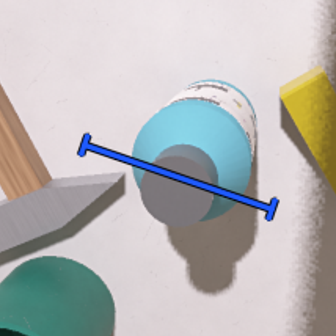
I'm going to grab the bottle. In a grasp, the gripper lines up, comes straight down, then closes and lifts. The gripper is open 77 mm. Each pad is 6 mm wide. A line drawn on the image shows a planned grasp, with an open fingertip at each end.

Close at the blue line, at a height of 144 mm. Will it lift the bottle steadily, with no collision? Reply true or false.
true
